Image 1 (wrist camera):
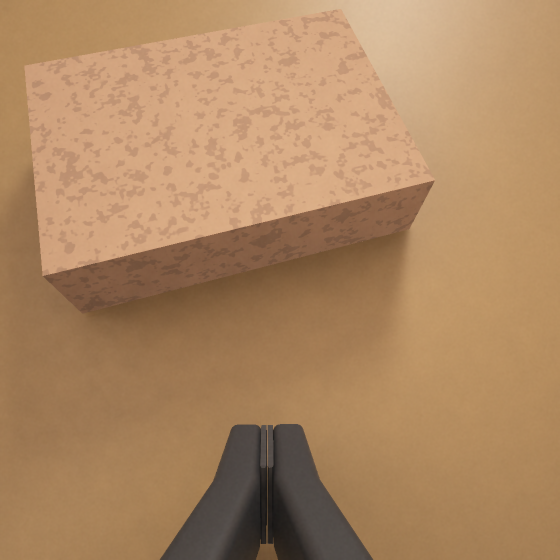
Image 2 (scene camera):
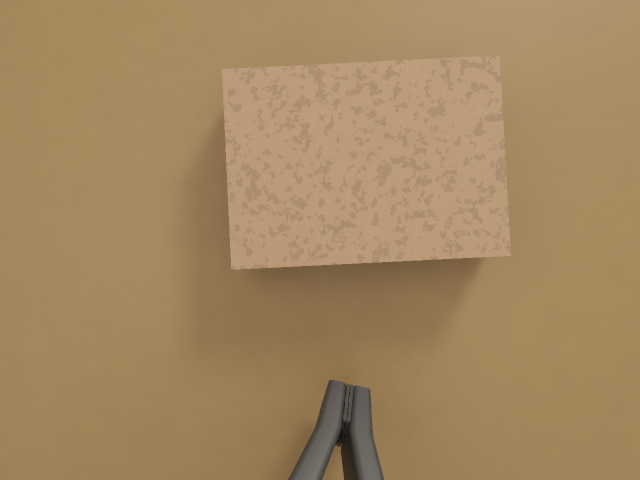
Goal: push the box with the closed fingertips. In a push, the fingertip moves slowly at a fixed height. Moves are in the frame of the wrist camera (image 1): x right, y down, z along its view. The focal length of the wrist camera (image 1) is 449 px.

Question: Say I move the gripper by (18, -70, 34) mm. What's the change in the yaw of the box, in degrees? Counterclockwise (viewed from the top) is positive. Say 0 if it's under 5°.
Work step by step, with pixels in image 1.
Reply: The push goes from (267, 459) to (326, 195).
In image 1, it goes mostly up.
The center of mass is at (221, 149). Projected to the push's height, it's at (222, 153).
The push's line passes right of the center of mass.
Pushing up, right of the center of mass, turns it counterclockwise.
Answer: 19
